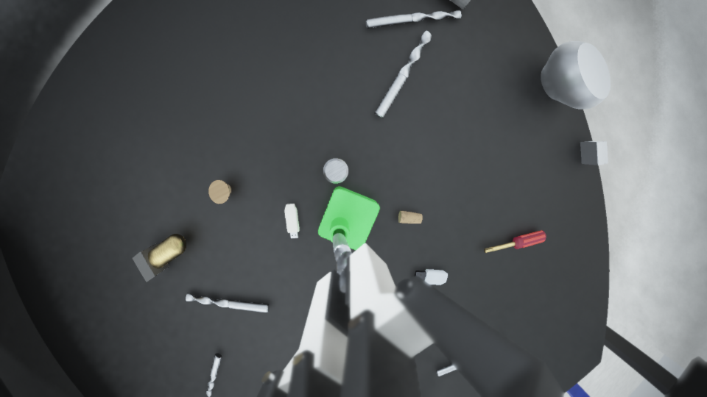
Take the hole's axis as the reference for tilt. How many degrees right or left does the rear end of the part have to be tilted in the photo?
3° left.
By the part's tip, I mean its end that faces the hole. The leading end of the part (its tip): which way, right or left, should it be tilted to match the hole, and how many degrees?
Right, 3°
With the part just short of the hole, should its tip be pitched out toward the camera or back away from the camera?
Out toward the camera
